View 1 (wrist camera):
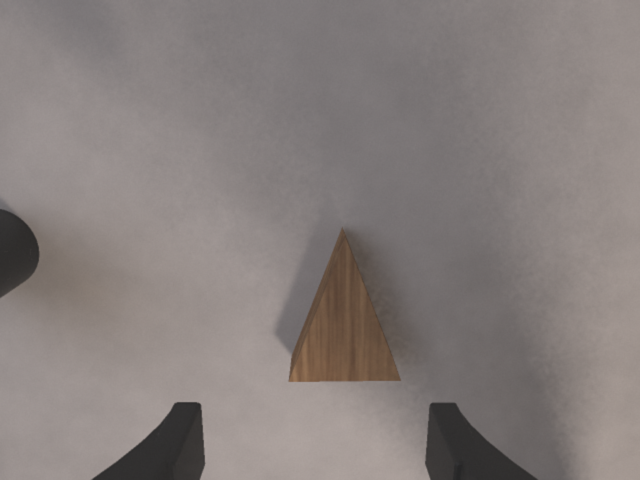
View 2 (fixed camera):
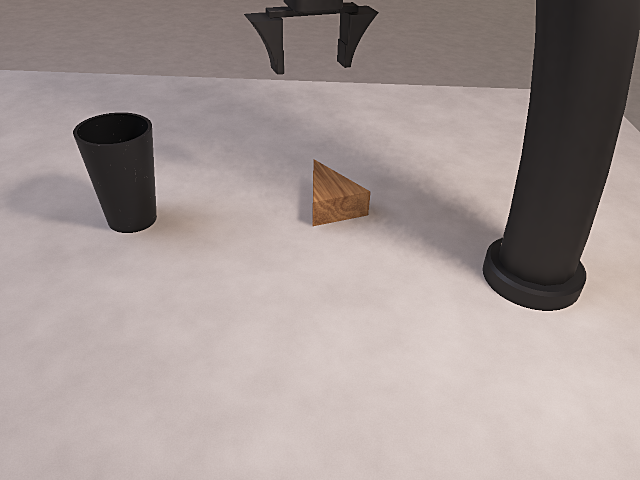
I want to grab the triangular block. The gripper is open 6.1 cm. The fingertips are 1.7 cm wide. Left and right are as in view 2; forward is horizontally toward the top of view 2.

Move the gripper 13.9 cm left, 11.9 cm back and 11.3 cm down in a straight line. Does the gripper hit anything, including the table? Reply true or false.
false
